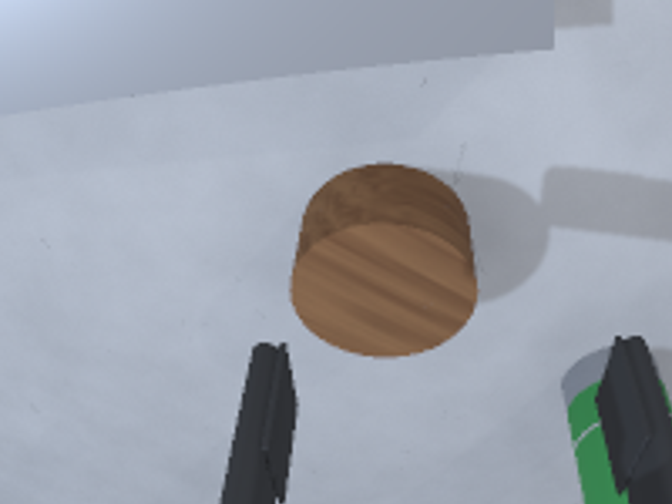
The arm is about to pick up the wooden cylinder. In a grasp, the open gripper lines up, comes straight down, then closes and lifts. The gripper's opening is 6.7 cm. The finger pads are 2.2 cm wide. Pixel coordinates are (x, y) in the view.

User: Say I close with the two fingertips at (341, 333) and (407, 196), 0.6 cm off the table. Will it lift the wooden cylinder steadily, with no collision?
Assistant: No.
